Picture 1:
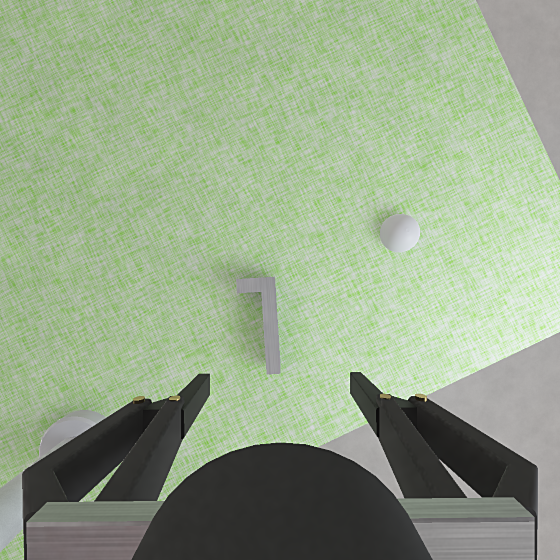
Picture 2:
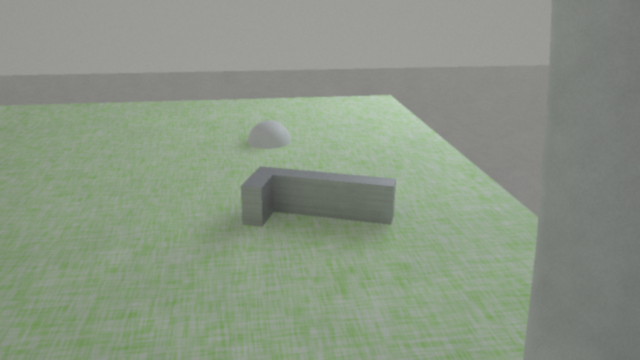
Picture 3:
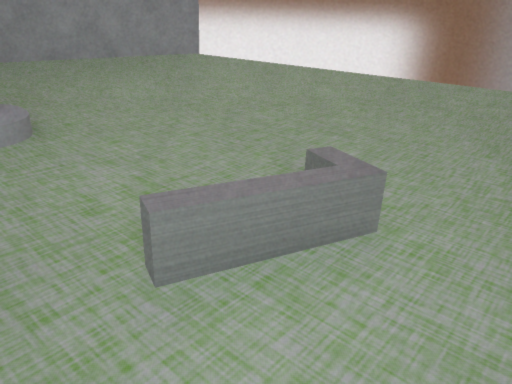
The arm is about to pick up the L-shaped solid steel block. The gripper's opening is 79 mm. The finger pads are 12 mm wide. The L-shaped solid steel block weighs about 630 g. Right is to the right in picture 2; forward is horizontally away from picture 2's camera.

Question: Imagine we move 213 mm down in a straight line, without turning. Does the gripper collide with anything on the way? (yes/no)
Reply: yes
